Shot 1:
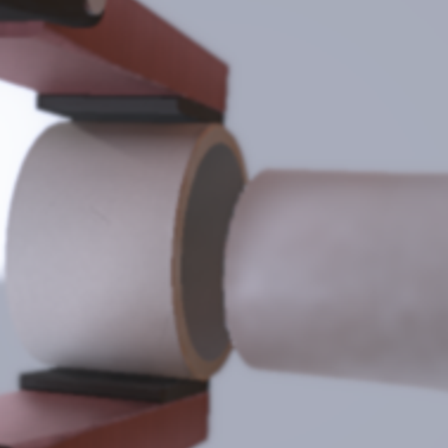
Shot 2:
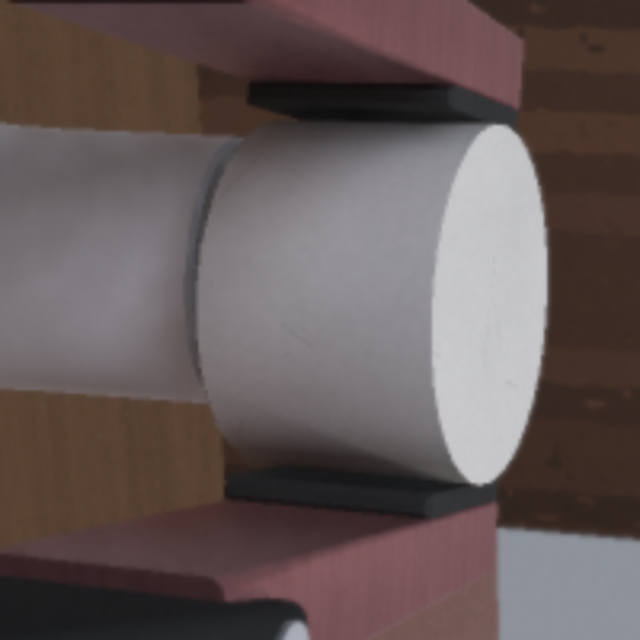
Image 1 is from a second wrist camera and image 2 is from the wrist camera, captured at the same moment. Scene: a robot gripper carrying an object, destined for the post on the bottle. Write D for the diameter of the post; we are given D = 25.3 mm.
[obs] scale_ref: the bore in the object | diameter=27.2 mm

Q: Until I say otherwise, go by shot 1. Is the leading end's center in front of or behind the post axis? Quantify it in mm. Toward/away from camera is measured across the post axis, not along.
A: 3.4 mm in front
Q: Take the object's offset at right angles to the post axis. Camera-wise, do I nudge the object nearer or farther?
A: farther
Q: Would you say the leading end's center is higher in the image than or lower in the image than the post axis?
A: higher
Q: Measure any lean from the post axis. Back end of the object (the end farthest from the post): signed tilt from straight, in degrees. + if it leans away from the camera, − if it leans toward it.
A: -7.3°
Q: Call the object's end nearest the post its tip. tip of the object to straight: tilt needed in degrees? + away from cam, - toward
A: -7.3°
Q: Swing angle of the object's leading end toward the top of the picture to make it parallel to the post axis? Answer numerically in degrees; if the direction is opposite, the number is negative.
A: -0.5
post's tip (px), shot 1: (263, 268)
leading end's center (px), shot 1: (217, 252)
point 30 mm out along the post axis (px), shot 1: (60, 254)
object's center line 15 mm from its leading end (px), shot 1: (106, 245)
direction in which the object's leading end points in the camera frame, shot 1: [0.95, 0.05, -0.31]
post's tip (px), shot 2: (239, 271)
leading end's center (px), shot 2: (276, 292)
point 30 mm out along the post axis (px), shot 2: (552, 290)
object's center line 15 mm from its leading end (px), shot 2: (429, 300)
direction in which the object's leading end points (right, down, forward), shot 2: [-0.95, -0.05, 0.31]
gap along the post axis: 4.9 mm
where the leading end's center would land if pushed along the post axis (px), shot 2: (225, 289)
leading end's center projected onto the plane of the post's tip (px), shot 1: (253, 254)
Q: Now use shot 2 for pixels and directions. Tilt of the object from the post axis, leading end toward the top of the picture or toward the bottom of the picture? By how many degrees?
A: 0.4° down
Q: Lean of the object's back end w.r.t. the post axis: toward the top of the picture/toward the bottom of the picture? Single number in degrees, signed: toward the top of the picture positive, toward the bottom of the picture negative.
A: 0.4
